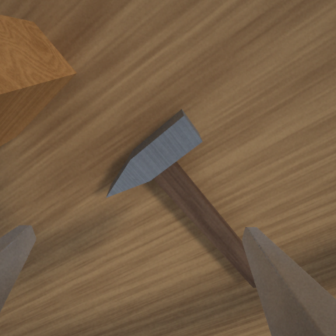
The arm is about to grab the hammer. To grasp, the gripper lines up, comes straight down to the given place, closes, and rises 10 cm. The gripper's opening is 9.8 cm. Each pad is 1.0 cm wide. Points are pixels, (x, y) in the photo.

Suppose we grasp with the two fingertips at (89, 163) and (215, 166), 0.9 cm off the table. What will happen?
It slips out of the fingers as they lift.
